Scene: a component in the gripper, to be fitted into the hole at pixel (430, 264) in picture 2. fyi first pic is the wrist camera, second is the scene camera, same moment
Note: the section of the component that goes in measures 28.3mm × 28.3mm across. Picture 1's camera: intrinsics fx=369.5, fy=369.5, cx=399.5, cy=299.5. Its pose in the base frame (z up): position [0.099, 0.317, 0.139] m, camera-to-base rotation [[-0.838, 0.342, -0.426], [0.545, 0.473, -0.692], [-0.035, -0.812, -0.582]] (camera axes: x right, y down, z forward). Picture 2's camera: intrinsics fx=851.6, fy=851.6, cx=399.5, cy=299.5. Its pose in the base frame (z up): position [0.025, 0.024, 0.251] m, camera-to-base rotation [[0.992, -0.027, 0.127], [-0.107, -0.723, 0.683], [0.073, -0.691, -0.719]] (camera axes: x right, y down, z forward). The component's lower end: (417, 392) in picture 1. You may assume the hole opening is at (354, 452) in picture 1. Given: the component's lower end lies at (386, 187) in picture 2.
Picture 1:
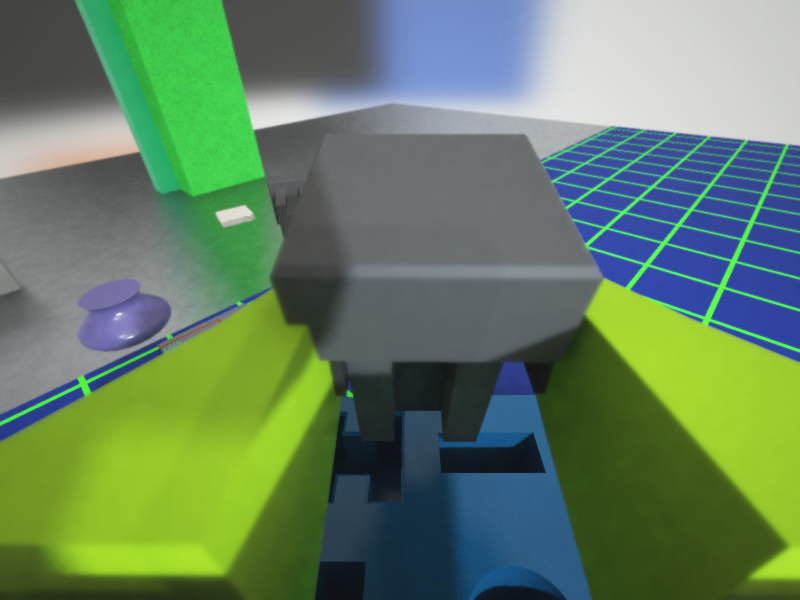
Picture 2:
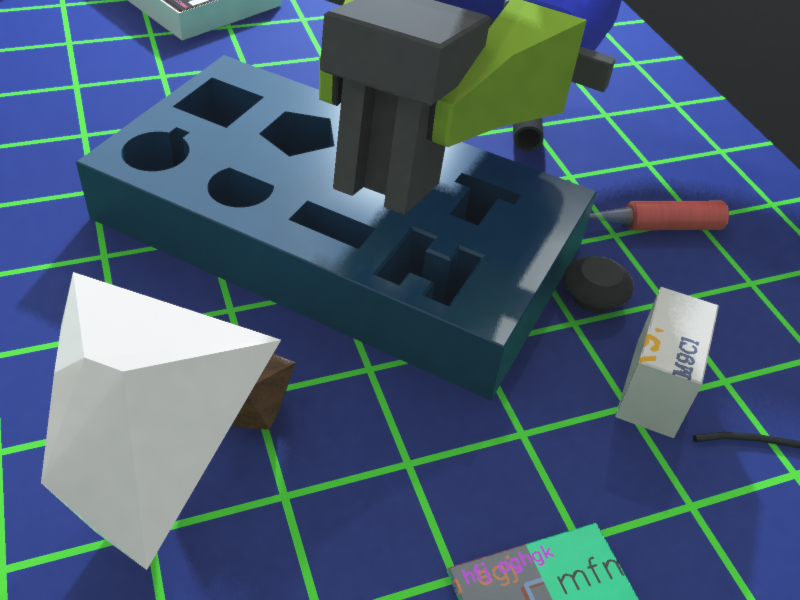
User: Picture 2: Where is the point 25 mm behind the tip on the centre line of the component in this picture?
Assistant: (395, 123)
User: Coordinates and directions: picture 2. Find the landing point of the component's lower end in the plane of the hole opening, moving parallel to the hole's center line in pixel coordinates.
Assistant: (382, 245)
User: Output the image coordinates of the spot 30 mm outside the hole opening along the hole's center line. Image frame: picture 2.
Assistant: (438, 202)
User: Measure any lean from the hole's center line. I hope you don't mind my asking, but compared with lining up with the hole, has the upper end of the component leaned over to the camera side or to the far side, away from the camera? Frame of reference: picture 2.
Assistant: Far side
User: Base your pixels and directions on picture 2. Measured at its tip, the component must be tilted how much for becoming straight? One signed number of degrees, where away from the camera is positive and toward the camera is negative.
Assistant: +10.6°
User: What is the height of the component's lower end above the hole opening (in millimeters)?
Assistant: 28.1 mm
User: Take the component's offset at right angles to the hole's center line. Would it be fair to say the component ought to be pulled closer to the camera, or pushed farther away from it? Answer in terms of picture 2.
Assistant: pulled
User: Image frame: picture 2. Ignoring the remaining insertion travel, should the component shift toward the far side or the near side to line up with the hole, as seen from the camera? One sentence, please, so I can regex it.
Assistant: It should shift toward the near side.
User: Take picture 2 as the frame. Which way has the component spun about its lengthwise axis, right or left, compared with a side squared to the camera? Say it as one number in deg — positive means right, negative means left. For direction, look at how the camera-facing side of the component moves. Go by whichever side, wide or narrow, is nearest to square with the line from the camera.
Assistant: -23.8
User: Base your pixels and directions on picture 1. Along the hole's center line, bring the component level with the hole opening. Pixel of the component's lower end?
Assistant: (418, 450)
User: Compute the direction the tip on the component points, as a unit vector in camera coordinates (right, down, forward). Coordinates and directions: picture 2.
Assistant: [-0.13, 0.81, 0.58]
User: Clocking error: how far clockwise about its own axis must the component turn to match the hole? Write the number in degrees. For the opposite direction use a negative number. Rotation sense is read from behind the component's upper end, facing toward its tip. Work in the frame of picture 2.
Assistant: 0.0
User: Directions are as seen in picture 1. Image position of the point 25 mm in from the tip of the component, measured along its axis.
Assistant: (420, 336)
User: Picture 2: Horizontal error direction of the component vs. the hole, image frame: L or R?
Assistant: L
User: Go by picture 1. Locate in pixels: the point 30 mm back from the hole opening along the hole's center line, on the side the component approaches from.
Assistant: (343, 389)
